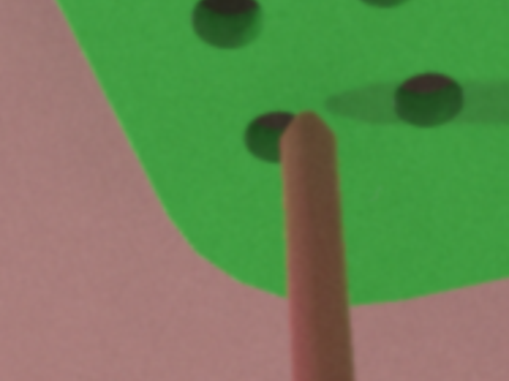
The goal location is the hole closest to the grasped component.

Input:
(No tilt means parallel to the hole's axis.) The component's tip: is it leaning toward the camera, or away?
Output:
toward

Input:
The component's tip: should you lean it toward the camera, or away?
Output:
away

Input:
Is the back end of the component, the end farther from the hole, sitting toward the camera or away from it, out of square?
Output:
Away from it

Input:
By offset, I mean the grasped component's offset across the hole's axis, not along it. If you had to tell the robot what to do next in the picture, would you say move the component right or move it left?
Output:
I'd say move it left.

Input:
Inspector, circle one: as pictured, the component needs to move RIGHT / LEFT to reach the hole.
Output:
Left

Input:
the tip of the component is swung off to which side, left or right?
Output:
left

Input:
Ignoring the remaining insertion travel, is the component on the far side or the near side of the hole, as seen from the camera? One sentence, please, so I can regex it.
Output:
It is on the near side.

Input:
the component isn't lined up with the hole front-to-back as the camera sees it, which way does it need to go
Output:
back, away from the camera
